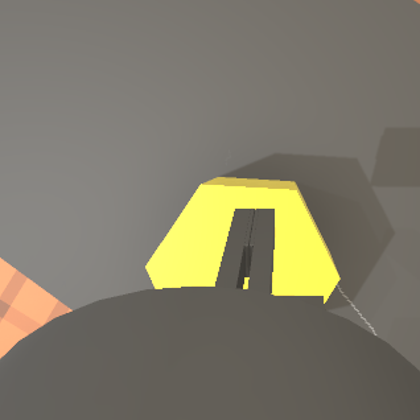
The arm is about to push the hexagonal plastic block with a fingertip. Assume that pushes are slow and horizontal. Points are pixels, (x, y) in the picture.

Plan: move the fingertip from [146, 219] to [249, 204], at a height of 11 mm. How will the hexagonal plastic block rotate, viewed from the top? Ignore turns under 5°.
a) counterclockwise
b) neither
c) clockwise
c

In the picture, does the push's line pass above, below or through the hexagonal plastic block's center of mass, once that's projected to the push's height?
Above it

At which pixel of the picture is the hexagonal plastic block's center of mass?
[247, 258]

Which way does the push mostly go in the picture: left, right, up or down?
right
